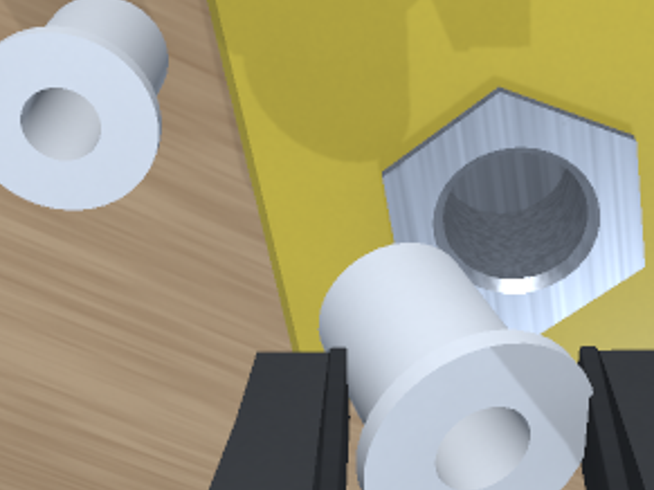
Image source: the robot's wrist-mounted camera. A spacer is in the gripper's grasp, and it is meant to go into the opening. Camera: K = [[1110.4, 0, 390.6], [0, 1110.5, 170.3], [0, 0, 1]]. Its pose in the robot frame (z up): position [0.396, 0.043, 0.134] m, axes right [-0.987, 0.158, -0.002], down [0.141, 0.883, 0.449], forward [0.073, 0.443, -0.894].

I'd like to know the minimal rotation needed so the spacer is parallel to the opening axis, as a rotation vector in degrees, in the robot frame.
[4, 20, 0]
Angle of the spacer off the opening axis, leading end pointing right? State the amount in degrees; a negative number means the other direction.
-20
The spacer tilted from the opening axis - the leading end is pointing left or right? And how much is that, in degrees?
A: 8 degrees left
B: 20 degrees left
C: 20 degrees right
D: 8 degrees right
B
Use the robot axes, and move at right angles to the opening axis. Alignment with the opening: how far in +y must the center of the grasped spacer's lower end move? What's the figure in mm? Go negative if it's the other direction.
1
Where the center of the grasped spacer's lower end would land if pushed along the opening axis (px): (394, 235)
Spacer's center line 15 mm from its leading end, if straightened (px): (394, 405)
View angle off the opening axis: 30 degrees
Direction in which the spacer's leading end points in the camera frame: [-0.35, -0.44, 0.83]
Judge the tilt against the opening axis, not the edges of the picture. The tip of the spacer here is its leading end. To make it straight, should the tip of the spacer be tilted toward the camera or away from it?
The tip should be tilted 4° away from the camera.
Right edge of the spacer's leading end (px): (466, 288)
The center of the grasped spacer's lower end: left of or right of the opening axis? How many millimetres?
14 mm left
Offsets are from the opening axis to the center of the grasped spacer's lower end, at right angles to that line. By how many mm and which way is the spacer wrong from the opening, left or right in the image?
14 mm left
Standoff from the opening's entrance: 15 mm
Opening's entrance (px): (516, 222)
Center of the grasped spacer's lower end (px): (394, 311)
